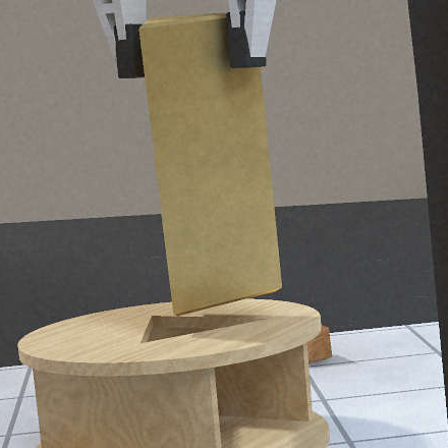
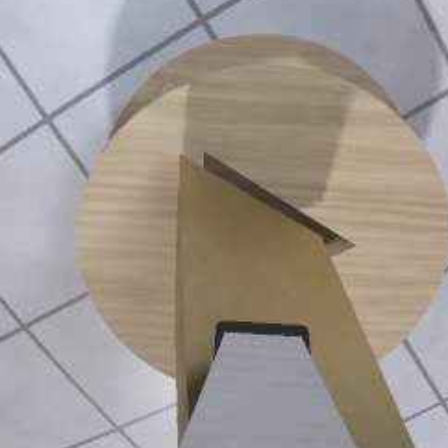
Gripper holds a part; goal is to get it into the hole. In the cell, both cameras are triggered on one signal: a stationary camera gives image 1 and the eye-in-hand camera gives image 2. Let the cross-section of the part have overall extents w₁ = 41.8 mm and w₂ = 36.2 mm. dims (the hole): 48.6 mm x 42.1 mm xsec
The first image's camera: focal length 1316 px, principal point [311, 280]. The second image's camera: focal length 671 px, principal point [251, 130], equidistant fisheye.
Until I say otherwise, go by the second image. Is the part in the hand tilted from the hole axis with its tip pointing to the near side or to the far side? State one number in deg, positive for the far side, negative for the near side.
1

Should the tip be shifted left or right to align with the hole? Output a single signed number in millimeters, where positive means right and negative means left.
6.9

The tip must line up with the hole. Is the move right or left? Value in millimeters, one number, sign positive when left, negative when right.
-6.9

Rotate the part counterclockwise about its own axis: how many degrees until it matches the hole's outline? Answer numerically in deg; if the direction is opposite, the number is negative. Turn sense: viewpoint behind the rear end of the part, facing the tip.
0

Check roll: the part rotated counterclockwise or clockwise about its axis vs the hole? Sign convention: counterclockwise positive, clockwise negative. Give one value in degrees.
0

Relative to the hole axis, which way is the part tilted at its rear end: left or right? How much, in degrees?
Right, 5°

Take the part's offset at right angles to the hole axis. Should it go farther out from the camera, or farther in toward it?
Farther out from the camera, 6.7 mm.

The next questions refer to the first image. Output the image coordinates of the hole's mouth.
[187, 325]

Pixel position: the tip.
[212, 297]

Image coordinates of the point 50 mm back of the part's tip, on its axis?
[195, 153]

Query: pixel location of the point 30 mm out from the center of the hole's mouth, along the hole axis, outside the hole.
[179, 238]

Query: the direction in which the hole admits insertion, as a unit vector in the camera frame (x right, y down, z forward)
[0.08, 0.98, 0.16]

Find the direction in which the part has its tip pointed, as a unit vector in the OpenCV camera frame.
[0.09, 0.96, 0.25]

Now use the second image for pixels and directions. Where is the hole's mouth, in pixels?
[252, 240]

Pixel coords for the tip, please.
[225, 232]

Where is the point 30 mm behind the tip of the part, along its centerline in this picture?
[235, 296]

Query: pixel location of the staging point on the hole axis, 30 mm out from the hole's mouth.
[254, 304]

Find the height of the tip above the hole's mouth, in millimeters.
8.2 mm

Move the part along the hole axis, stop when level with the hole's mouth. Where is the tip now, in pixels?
[225, 217]

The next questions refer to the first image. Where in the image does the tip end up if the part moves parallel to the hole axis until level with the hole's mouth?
[214, 321]

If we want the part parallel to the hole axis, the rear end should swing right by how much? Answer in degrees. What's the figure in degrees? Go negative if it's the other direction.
1
